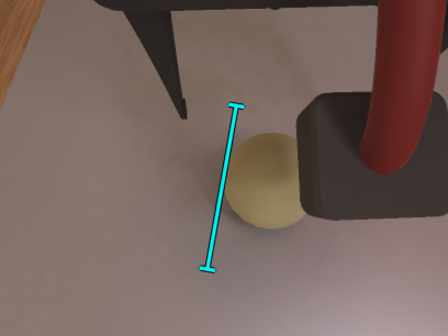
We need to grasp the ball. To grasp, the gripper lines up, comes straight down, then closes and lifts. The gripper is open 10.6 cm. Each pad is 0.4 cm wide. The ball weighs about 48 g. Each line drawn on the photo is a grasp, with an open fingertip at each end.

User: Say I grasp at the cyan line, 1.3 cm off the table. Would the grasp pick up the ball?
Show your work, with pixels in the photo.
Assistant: Open fingertips: (207, 269) and (236, 105)
Way in: clear.
The fingers overlap it by 2.1 cm from their tips.
They only catch its edge, so the first finger pushes it aside.
Answer: No.
